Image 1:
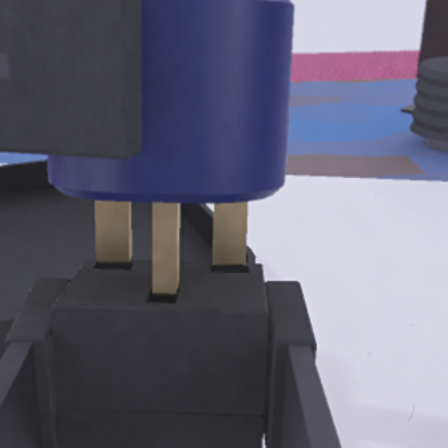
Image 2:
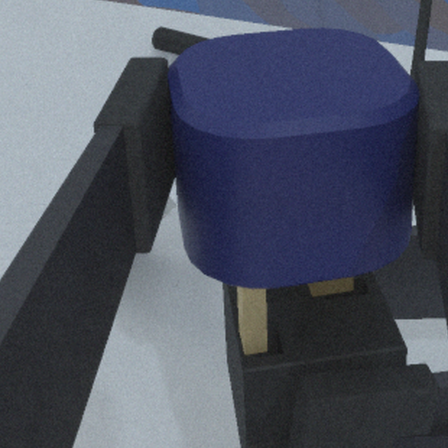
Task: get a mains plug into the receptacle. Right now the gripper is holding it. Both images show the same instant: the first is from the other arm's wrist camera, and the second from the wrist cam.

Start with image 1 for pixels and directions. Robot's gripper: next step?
Shift the mains plug 2.8 mm closer to the camera. Then guide it straight in.
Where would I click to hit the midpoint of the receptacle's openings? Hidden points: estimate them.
(167, 281)
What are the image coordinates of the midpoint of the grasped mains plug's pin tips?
(168, 276)
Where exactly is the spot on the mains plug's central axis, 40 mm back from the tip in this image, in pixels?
(170, 42)
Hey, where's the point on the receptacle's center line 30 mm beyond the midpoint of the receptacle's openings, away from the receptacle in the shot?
(167, 107)
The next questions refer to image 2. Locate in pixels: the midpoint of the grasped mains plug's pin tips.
(292, 294)
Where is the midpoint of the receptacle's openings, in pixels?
(306, 293)
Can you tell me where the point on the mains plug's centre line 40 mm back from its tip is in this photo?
(290, 108)
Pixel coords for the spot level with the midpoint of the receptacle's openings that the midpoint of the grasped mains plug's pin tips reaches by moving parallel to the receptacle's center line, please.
(292, 295)
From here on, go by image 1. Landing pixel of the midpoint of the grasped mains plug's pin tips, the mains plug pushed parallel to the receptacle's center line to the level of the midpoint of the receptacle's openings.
(168, 277)
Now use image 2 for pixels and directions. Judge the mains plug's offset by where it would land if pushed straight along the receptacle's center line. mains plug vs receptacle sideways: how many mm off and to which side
2.7 mm, left
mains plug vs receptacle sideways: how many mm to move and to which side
2.7 mm, right
